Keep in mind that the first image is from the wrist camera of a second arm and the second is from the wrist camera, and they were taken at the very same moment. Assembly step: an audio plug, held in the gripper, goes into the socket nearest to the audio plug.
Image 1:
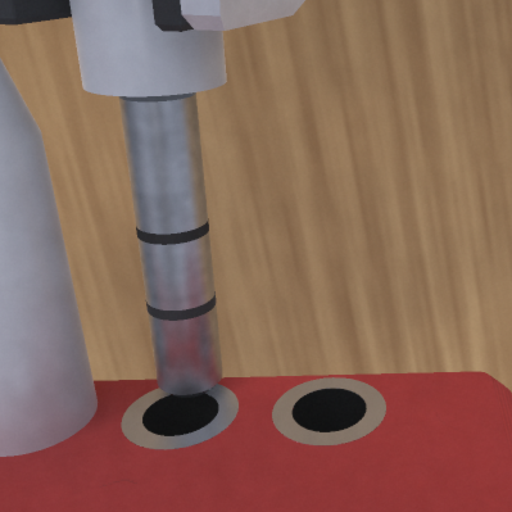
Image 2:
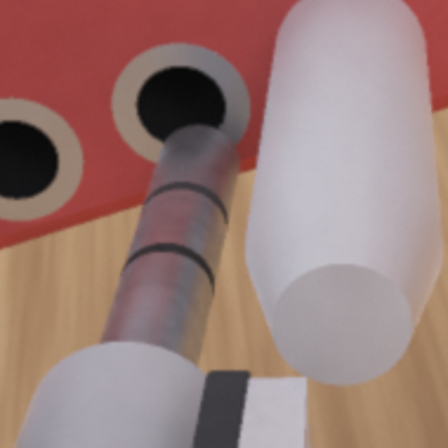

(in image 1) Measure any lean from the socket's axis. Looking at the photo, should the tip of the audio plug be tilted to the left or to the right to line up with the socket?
To the right.
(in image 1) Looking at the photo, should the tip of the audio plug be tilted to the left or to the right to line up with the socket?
To the right.
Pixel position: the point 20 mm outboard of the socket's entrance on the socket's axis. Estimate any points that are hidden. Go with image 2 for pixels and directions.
(139, 254)
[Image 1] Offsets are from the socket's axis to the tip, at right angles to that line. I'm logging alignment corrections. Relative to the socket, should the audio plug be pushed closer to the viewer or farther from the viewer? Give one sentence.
It should be pushed closer to the viewer.
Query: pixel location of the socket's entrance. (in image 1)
(181, 413)
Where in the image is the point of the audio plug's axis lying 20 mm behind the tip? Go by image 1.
(169, 195)
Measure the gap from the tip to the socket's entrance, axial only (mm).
0
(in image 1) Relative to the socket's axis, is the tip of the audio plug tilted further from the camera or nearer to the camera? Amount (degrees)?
0°
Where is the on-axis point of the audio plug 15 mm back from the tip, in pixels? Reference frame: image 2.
(171, 270)
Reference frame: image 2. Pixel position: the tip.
(201, 155)
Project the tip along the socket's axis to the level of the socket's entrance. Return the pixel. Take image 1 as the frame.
(191, 386)
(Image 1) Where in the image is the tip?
(191, 385)
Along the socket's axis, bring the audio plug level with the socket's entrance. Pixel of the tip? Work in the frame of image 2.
(201, 153)
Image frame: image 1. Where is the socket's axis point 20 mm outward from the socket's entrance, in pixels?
(149, 215)
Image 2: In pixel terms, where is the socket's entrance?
(181, 106)
